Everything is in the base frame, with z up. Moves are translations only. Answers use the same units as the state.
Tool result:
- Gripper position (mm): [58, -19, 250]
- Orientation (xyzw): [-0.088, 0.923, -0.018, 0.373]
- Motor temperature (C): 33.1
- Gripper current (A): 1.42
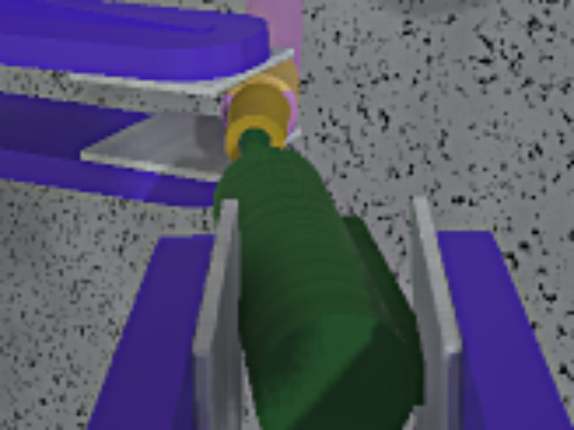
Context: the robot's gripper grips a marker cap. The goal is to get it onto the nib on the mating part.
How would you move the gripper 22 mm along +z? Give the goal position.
[58, -19, 272]
